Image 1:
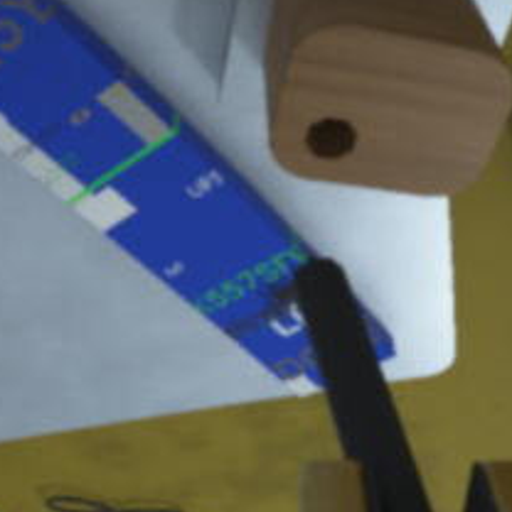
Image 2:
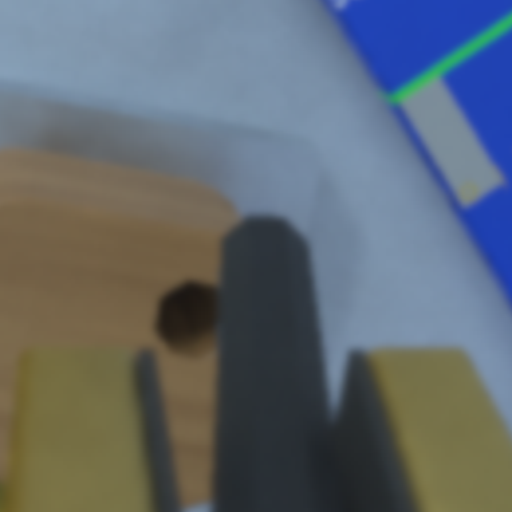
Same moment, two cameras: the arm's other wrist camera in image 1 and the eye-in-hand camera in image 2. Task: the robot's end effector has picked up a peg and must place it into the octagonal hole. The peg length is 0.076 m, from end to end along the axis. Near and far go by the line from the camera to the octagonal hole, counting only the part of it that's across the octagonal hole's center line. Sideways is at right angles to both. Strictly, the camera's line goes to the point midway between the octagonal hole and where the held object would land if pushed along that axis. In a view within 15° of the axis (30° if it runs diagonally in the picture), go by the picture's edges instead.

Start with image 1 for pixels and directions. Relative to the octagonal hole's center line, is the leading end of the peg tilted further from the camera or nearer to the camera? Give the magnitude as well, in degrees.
Further, 3 deg

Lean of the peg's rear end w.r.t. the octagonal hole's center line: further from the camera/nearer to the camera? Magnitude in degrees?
Nearer, 3 deg

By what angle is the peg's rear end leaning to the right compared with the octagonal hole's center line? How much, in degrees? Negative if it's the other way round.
9

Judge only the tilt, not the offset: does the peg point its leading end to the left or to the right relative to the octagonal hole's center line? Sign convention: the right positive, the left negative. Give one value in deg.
-9

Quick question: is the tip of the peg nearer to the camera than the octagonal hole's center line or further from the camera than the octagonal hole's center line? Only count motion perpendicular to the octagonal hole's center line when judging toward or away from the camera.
Further

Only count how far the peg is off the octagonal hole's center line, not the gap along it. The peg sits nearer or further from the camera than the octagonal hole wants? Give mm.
Further, 11.5 mm.
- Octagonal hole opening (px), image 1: [330, 139]
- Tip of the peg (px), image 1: [317, 277]
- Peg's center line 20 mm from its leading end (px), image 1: [349, 368]
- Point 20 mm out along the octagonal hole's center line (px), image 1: [343, 217]
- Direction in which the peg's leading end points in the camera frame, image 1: [-0.17, -0.80, 0.58]
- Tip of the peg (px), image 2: [264, 257]
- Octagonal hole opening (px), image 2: [195, 320]
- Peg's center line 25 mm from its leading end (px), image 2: [269, 359]
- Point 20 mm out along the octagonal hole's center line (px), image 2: [221, 381]
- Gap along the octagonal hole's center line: 20.6 mm
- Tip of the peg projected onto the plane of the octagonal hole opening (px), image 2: [231, 208]
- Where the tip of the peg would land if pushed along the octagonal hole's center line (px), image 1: [308, 194]
